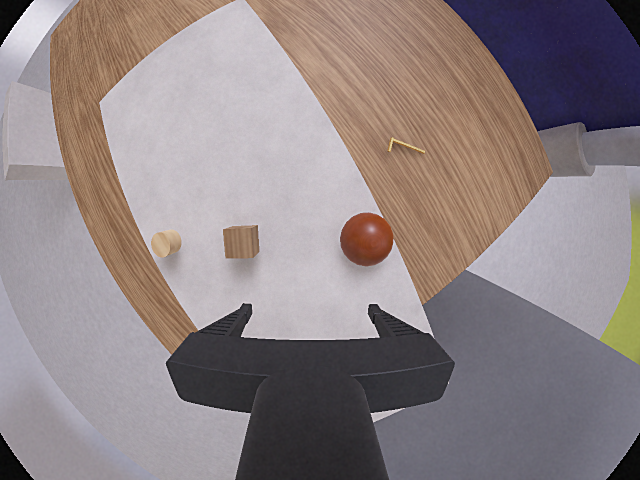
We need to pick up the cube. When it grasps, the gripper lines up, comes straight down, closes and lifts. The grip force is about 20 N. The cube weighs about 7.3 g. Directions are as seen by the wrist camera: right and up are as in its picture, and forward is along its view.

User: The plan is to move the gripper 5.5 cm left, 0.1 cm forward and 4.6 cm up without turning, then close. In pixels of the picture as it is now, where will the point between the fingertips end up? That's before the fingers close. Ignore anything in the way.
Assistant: [234, 245]

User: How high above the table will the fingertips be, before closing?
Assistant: 3.2 cm

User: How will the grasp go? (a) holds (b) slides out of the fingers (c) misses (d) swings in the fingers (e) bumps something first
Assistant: c
